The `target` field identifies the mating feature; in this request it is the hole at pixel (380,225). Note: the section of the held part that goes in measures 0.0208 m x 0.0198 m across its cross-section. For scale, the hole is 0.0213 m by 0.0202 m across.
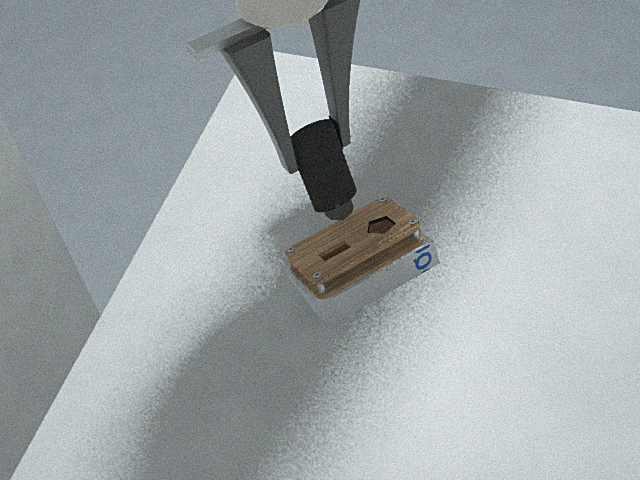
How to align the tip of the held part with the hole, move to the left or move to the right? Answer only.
Right
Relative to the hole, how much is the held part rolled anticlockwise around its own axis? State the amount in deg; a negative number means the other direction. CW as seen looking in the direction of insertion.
-4
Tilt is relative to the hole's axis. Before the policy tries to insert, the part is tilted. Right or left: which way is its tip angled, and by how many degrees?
Right, 4 degrees
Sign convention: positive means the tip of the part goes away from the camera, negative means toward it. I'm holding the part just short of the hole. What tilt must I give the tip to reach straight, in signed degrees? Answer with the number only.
-2
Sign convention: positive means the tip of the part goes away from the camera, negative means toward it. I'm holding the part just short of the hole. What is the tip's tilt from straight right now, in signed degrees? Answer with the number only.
2
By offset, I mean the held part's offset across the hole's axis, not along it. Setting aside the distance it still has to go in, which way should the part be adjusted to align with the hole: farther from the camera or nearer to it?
Nearer
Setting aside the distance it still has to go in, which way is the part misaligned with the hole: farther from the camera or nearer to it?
Farther
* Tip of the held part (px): (341,213)
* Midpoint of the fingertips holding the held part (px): (316,155)
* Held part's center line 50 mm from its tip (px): (319,157)
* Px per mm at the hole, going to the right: 1.4
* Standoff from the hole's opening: 0.010 m
